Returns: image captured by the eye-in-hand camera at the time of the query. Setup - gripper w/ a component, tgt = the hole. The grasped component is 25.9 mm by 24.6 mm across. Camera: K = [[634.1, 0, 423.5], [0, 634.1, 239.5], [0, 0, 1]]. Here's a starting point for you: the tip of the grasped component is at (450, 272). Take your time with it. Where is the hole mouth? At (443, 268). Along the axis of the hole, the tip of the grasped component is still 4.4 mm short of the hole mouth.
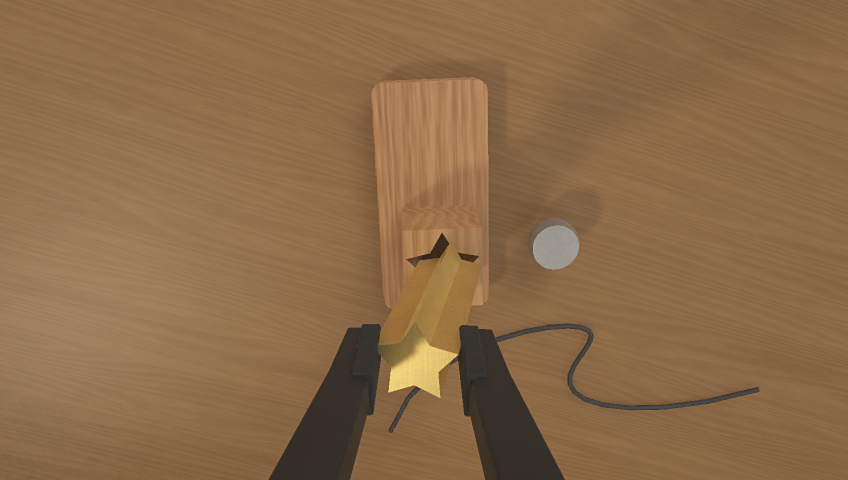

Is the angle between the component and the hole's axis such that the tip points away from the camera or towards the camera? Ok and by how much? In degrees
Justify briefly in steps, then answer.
Tip at (450, 272)
50 mm back along its center line: (429, 324)
If it were straight, that would be at (459, 325)
The difference has a component of 4.2 px towards the camera
At about 2.71 px/mm, that's 4.2 / 2.71 = 1.5 mm
Its rear end leans asin(1.5 / 50) = 2° that way, so its tip points away from the camera
Answer: Away, 2°

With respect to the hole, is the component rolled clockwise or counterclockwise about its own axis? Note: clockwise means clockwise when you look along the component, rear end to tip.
Clockwise

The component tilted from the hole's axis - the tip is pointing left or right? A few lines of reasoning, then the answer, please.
Tip at (450, 272)
50 mm back along its center line: (429, 324)
If it were straight, that would be at (459, 325)
The difference has a component of 29.0 px left
At about 2.98 px/mm, that's 29.0 / 2.98 = 9.7 mm
Its rear end leans asin(9.7 / 50) = 11° that way, so its tip points right
Answer: Right

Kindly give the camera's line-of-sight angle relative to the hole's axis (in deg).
21°

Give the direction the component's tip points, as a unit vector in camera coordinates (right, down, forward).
[0.18, -0.30, 0.94]

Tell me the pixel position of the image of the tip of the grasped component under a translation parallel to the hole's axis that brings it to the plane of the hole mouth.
(449, 268)

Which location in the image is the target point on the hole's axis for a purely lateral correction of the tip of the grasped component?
(443, 272)
